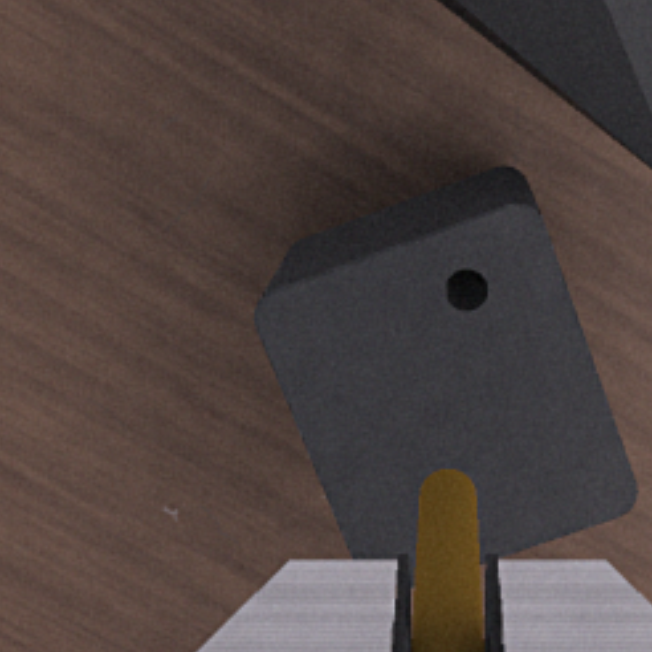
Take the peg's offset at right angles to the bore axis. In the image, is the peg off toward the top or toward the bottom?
Bottom
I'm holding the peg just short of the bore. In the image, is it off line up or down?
down
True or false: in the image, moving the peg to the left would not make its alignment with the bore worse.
False
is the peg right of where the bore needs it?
no
